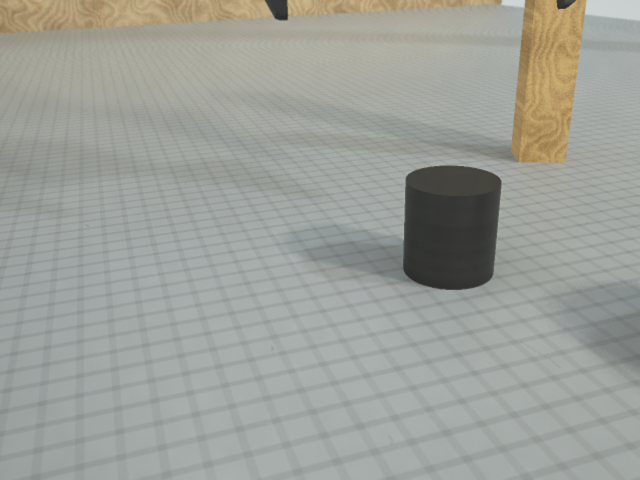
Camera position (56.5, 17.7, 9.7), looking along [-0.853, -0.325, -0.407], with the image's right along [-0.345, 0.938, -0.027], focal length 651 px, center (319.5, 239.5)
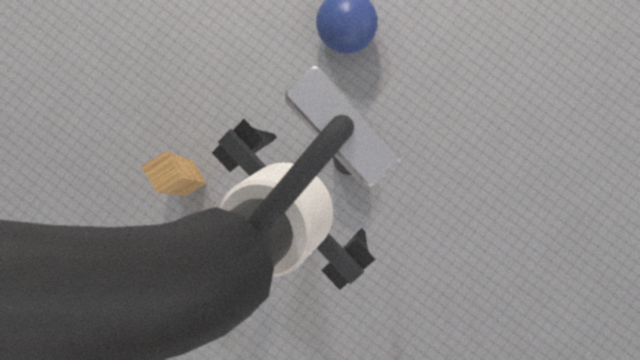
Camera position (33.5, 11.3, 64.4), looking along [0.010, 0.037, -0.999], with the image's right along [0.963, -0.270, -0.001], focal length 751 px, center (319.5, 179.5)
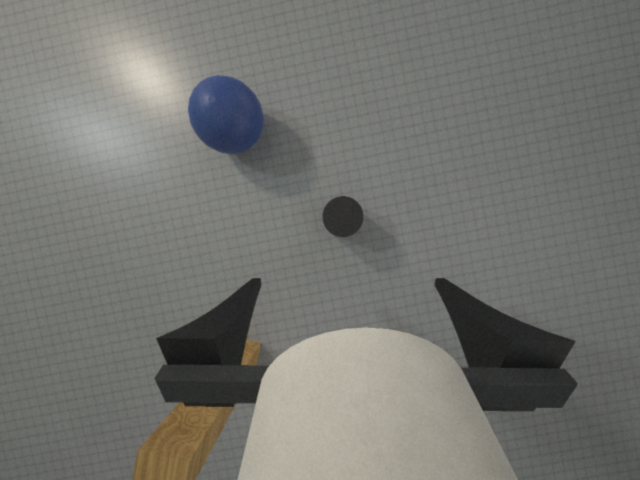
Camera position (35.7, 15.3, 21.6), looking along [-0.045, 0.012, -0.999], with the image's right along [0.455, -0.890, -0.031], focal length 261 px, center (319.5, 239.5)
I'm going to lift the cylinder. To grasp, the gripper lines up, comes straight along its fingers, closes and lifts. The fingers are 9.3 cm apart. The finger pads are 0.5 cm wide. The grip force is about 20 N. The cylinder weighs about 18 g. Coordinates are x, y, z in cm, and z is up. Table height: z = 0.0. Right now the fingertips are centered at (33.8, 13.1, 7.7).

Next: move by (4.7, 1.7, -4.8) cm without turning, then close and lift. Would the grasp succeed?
No

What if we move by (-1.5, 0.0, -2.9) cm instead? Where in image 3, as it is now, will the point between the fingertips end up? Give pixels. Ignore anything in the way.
(333, 292)

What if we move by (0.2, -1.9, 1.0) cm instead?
(384, 298)

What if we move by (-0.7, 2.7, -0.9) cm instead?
(298, 266)
